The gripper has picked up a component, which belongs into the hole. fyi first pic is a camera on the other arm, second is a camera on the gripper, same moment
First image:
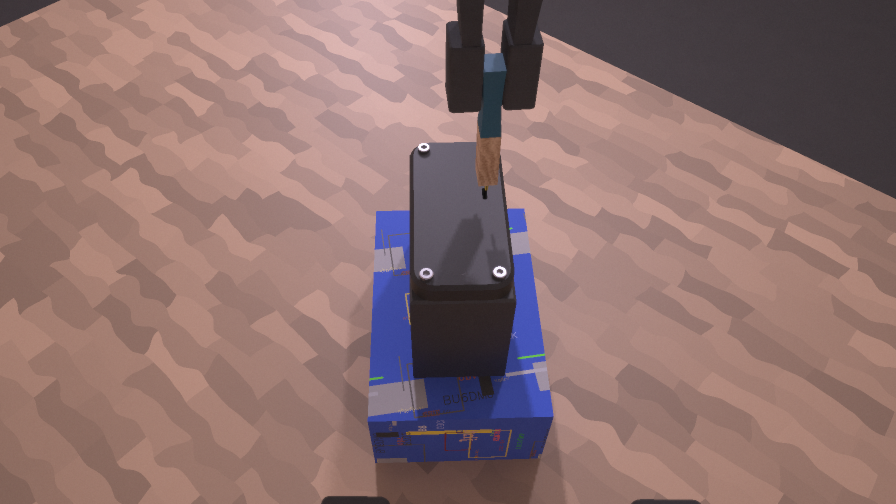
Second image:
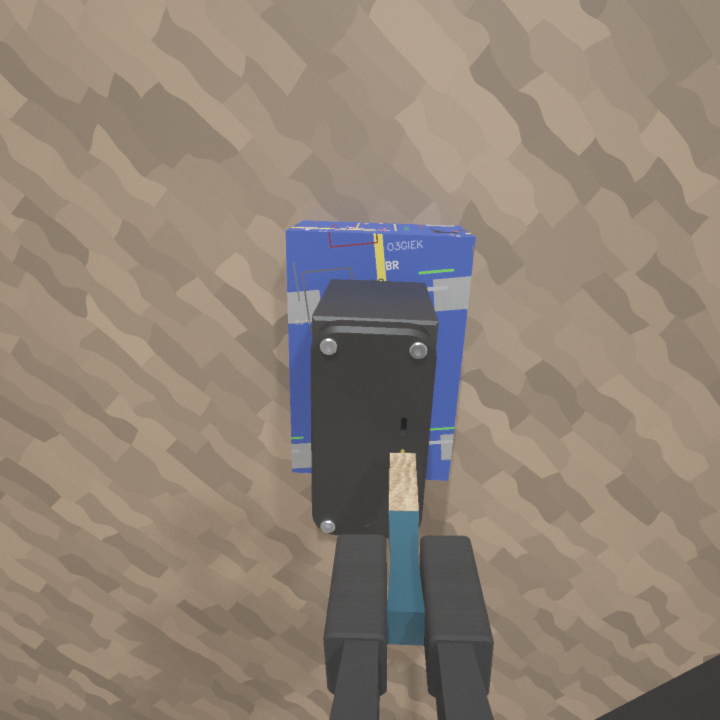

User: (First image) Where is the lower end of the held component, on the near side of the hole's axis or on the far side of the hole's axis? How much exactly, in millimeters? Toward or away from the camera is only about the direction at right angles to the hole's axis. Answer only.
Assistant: 4.7 mm to the near side

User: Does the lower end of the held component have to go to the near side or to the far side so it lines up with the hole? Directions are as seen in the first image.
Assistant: Far side

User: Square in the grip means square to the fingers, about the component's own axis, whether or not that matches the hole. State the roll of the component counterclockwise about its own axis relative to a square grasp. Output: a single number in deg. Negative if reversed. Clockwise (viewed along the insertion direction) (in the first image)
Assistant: 0

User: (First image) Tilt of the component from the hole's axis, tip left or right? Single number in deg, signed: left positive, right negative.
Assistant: -1

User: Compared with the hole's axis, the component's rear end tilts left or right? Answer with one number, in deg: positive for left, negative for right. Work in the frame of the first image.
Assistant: +1

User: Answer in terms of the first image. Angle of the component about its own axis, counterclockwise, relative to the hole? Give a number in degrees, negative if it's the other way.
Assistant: +3

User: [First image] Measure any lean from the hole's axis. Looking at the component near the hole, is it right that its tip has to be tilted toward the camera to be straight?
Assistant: Yes

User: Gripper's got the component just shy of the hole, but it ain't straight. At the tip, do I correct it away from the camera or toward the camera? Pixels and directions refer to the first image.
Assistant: Toward
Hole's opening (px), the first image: (484, 193)
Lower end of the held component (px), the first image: (485, 185)
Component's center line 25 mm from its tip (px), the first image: (488, 133)
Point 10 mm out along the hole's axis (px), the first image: (486, 174)
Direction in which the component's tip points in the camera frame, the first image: [0.00, 0.60, 0.80]
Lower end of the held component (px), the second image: (402, 456)
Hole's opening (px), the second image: (403, 426)
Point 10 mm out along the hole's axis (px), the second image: (405, 444)
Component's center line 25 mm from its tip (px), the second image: (403, 518)
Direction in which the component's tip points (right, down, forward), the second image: [0.07, -0.39, 0.92]
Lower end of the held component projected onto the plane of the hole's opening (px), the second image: (401, 440)
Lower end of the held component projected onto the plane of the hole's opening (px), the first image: (484, 202)

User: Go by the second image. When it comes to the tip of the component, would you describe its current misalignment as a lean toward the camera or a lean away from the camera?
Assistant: Toward
